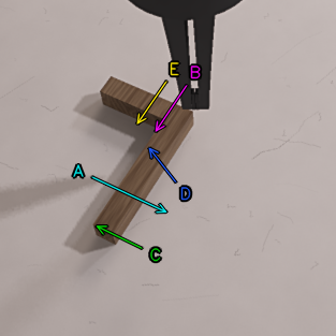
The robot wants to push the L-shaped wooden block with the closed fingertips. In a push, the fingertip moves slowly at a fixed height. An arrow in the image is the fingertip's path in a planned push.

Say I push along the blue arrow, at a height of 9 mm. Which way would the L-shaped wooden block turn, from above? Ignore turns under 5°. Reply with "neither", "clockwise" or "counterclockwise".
neither
